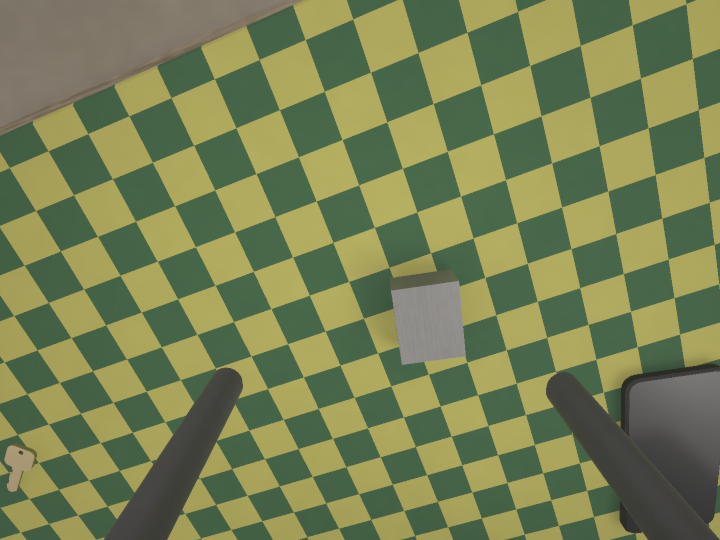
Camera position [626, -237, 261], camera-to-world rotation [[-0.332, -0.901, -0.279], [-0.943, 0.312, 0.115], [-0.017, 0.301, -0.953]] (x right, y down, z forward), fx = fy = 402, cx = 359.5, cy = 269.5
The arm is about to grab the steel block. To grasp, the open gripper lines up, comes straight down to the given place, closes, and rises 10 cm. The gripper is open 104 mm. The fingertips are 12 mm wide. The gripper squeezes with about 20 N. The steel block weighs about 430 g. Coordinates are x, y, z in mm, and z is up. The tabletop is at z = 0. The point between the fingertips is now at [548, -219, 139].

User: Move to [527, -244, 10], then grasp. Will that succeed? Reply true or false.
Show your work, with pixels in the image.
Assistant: Open fingertips: [348, 286] and [506, 287]
Their height above the table: 10 mm
Way in: clear.
The fingers overlap it by 14 mm from their tips.
Width at the pads: 42 mm
Once gripped, the pads press on it about 5° from head-on.
Weight: about 430 g
Center of mass: [426, 316], 22 mm horizontally from the middle of where it's gripped
The pads can hold that.
Answer: true
